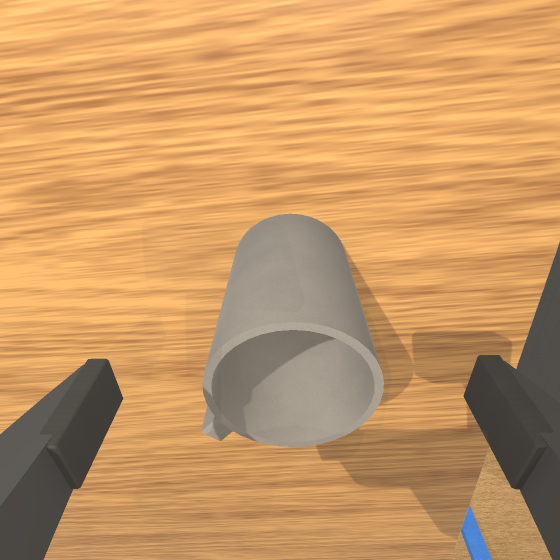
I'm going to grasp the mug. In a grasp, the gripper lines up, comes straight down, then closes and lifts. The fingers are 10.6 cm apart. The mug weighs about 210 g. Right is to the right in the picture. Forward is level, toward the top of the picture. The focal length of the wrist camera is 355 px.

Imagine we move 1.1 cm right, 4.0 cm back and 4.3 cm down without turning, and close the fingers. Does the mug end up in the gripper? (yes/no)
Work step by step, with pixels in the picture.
Open fingertips: (198, 369) and (427, 367)
Their height above the table: 7.8 cm
Way in: clear.
The fingers overlap it by 2.2 cm from their tips.
Width at the pads: 6.9 cm
Once gripped, the pads press on it head-on.
Weight: about 210 g
Center of mass: (283, 315), 0.7 cm horizontally from the middle of where it's gripped
The pads can hold that.
Answer: yes

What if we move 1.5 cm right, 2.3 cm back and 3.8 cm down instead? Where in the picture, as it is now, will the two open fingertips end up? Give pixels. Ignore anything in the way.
(200, 349) and (450, 347)

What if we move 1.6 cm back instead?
(129, 414) and (455, 412)
